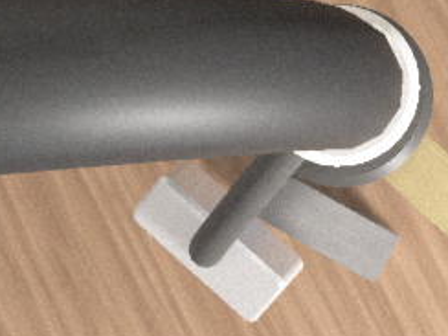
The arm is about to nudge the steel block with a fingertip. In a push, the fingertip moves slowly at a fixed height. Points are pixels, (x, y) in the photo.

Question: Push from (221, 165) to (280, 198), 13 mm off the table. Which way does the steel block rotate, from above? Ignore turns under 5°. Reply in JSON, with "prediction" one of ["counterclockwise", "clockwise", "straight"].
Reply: {"prediction": "straight"}

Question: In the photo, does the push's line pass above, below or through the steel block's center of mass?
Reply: Through it

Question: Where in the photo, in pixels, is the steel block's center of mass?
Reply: (324, 223)

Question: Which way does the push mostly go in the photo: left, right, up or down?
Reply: right
